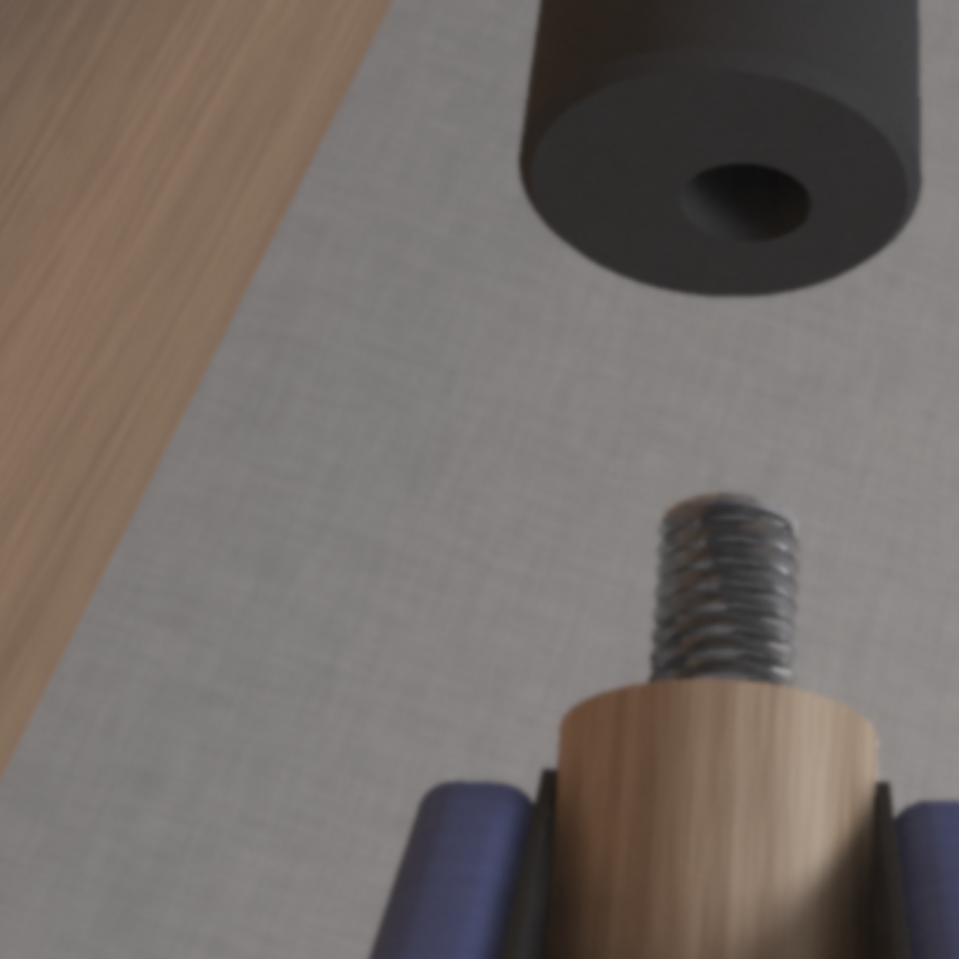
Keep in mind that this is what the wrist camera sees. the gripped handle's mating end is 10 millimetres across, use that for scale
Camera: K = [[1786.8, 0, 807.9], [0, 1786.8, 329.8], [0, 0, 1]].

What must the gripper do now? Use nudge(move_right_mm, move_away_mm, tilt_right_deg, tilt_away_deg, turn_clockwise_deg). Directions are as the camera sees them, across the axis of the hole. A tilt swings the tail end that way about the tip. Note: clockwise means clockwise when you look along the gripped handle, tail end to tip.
nudge(0.0, 7.4, 0, 0, 0)
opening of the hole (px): (746, 203)
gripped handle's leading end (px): (729, 522)
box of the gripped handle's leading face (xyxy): [661, 491, 797, 552]
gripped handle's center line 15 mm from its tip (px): (719, 729)
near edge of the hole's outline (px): (748, 163)
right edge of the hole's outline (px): (811, 207)
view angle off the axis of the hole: 53 degrees
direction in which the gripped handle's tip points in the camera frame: [0.02, -0.84, 0.54]
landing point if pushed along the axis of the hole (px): (748, 148)
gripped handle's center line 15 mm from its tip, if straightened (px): (719, 729)
